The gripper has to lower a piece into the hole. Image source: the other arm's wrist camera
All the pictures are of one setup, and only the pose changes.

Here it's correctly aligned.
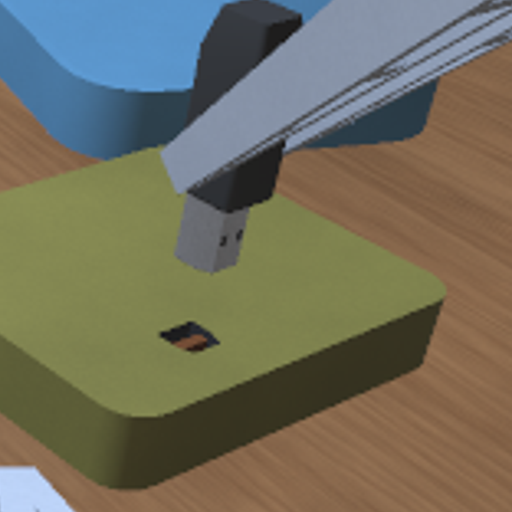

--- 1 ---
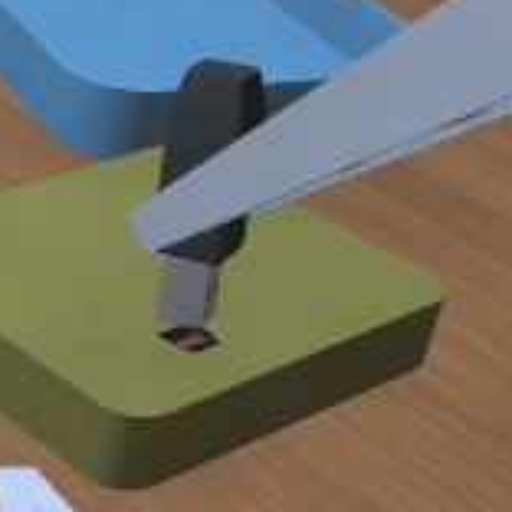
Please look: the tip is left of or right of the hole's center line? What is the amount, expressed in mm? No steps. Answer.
Left, 1 mm
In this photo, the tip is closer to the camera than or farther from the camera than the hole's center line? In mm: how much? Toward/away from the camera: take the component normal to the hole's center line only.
Closer, 2 mm
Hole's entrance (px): [190, 337]
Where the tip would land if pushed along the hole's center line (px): [181, 341]
